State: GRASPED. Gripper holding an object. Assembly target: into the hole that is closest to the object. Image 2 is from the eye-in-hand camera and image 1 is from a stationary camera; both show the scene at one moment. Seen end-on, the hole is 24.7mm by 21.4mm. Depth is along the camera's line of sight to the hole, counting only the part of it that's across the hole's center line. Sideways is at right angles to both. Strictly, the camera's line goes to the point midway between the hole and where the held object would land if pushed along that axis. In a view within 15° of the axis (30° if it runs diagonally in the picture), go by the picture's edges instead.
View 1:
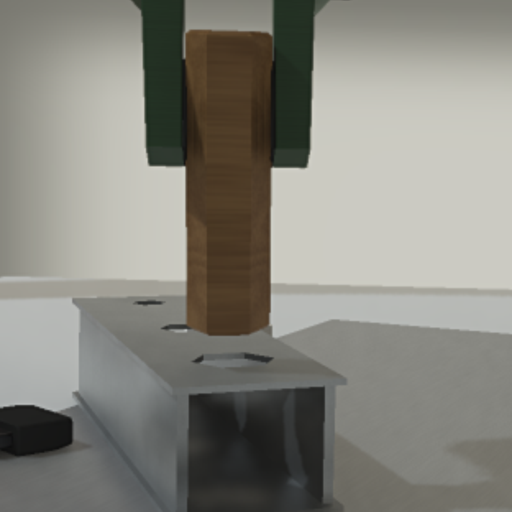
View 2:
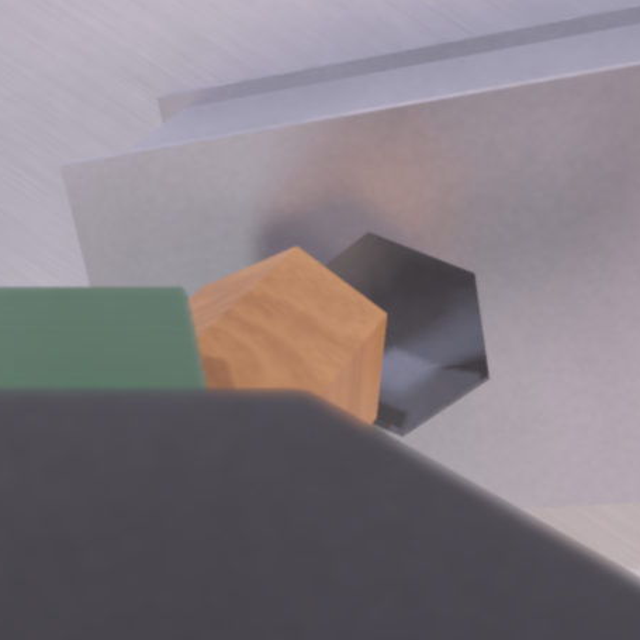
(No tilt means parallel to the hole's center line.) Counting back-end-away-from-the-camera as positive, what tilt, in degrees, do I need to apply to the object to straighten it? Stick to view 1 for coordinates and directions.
3.9 degrees
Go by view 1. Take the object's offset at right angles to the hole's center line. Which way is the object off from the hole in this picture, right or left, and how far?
Left, 1.5 mm
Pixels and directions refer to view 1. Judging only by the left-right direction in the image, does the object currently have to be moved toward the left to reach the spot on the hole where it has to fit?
No
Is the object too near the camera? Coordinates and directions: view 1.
Yes
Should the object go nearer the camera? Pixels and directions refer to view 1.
No
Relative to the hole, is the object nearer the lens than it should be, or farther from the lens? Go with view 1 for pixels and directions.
Nearer
